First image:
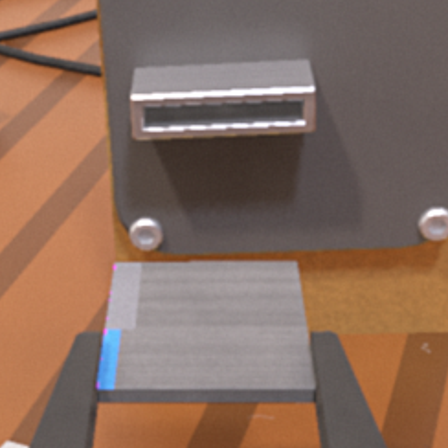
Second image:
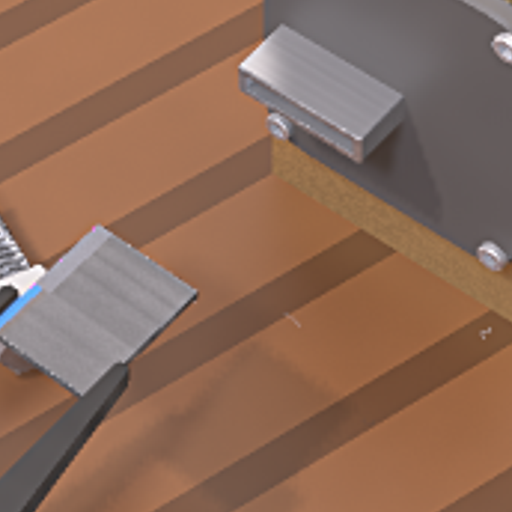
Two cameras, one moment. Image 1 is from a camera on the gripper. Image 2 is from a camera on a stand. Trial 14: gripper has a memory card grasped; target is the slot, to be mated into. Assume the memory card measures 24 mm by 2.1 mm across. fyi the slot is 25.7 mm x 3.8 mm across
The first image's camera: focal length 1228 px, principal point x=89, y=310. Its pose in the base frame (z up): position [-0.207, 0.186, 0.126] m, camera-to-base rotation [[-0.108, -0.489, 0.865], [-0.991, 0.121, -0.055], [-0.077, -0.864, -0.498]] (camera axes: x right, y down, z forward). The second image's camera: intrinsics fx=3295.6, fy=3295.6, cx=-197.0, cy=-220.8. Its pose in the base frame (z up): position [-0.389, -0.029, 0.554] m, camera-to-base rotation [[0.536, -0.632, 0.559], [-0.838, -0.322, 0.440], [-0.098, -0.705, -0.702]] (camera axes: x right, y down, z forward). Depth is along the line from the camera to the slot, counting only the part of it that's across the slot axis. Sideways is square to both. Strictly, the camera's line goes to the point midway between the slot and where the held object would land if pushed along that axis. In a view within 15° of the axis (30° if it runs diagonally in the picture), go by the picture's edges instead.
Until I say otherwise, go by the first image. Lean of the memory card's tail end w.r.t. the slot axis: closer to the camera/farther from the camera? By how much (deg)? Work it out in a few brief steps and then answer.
If it were straight, the memory card would be seen about 28° from end-on
It's seen about 26° from end-on
Its tail end leans 28 - 26 = 2° closer to the camera, so its leading end points farther from the camera
So: Closer, 2°

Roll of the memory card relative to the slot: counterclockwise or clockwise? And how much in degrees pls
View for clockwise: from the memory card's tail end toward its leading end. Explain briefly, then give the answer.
Across its leading end, its midline runs from x=115, y=269 to x=296, y=267
Matched to the slot, that would run from x=115, y=271 to x=296, y=265
So it's rolled about 2° clockwise
So: Clockwise, 2°

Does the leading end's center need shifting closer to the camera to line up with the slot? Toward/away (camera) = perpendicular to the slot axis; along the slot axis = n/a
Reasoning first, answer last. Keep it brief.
The first image: leading end at x=205, y=268, slot at x=223, y=114
The second image: leading end at x=147, y=260, slot at x=298, y=115
Let g be the gap along the axis, d the offset away from the first image's camera, and s the offset to the right in the first image
s ≈ -3.1 mm
In the first image it looks 20.0 mm out along the axis: 0.36 g + 0.93 d + 0.02 s = 20.0
In the second image it looks 39.3 mm out along the axis: 0.86 g + 0.46 d - 0.22 s = 39.3
Solving: g = 42.1 mm, d = 5.3 mm
So: Yes

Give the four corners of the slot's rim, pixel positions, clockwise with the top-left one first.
x=142, y=107, x=304, y=99, x=304, y=122, x=143, y=129

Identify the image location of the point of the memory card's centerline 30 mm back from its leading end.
x=205, y=386

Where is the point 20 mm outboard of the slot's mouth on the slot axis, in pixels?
x=225, y=165

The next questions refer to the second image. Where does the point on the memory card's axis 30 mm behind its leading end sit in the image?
x=44, y=359

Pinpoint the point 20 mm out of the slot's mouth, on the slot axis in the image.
x=233, y=179

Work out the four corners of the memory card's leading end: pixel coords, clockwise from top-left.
x=98, y=223, x=198, y=290, x=197, y=297, x=98, y=230

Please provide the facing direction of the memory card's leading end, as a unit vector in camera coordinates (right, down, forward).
[0.69, -0.53, 0.50]

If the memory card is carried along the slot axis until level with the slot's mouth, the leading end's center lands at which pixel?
x=285, y=124

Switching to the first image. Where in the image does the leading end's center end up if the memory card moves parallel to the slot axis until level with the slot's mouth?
x=204, y=145

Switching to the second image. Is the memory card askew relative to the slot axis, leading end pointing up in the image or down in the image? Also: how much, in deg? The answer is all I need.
Down, 1°

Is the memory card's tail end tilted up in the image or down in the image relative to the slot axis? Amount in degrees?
Up, 1°
